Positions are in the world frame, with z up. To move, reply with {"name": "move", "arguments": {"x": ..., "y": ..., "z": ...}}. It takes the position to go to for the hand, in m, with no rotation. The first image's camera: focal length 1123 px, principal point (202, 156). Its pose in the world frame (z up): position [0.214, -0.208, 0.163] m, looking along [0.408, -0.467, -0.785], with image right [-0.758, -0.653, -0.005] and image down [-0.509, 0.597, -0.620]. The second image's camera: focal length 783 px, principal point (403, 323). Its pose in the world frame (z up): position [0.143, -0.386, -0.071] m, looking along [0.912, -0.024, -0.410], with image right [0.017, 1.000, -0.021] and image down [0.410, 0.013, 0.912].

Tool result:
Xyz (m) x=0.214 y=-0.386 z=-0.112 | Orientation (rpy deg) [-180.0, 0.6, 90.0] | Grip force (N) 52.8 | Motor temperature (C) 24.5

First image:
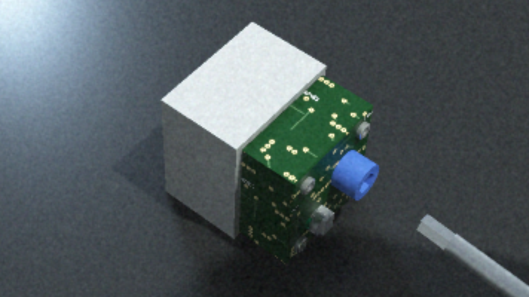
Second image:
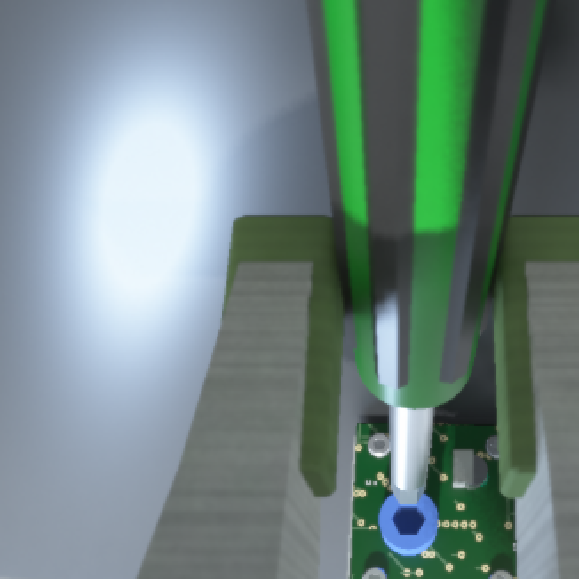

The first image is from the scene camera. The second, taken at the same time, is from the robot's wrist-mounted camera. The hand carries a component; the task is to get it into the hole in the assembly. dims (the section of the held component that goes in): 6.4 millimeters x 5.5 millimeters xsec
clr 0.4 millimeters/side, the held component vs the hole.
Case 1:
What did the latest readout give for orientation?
[-180.0, 0.6, 90.0]

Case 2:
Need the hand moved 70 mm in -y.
{"name": "move", "arguments": {"x": 0.214, "y": -0.456, "z": -0.112}}
